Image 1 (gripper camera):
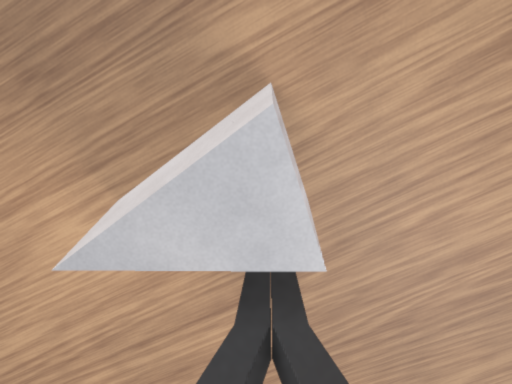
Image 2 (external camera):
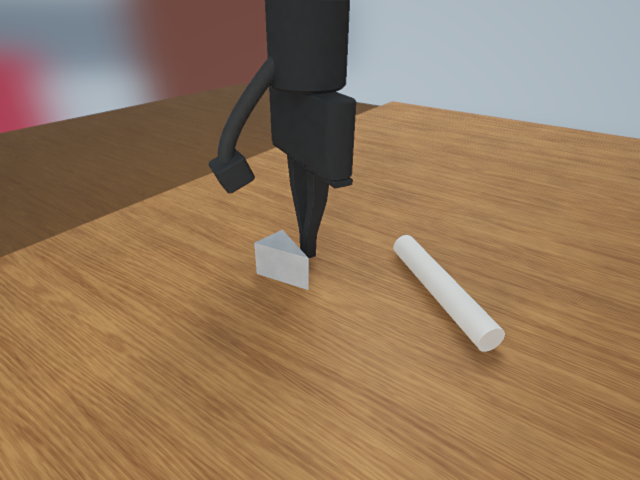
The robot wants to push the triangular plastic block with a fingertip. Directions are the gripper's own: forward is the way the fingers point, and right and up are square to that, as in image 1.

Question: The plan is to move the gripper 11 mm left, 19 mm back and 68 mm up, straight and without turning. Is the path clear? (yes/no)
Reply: no

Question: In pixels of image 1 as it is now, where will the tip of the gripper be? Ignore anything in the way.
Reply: (212, 50)
